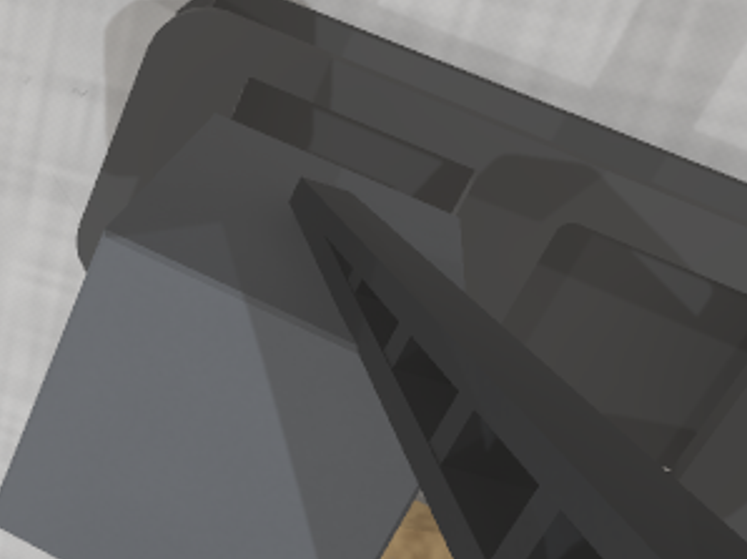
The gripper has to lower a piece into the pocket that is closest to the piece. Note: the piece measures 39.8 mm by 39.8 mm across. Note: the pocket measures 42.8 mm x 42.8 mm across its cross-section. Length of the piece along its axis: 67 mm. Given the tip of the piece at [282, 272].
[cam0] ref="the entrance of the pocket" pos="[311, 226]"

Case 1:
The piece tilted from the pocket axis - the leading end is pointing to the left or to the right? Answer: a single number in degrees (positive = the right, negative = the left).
1
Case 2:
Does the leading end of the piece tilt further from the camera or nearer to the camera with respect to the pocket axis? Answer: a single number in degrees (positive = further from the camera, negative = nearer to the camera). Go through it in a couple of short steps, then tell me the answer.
Leading end at [282, 272]
50 mm back along its center line: [231, 402]
If it were straight, that would be at [235, 423]
The difference has a component of 18.4 px nearer to the camera
At about 7.21 px/mm, that's 18.4 / 7.21 = 2.6 mm
Its back end leans asin(2.6 / 50) = 3° that way, so its leading end points further from the camera
So: 3
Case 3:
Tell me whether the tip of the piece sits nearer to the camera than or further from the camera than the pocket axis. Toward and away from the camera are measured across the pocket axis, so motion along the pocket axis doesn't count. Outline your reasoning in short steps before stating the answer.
Leading end at [282, 272], pocket at [311, 226]
Gap along the axis ≈ 28.5 mm
Pushed straight in, it lands at [300, 216]
Its miss has a component of 7.0 px nearer to the camera
Scale that way ≈ 5.13 px/mm
Offset = 7.0 / 5.13 = 1.4 mm
So: Nearer
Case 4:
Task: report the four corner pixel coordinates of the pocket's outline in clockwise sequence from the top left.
[248, 76], [479, 171], [371, 370], [162, 275]
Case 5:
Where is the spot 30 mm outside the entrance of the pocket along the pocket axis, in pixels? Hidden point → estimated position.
[294, 288]
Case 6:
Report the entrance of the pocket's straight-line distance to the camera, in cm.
21.4 cm
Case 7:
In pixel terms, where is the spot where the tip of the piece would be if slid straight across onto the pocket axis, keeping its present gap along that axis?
[295, 284]
